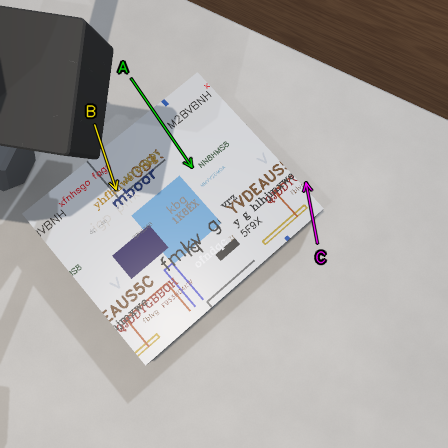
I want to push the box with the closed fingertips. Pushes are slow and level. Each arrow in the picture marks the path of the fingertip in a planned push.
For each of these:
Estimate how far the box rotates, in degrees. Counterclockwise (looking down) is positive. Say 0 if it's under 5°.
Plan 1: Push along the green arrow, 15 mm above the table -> -18
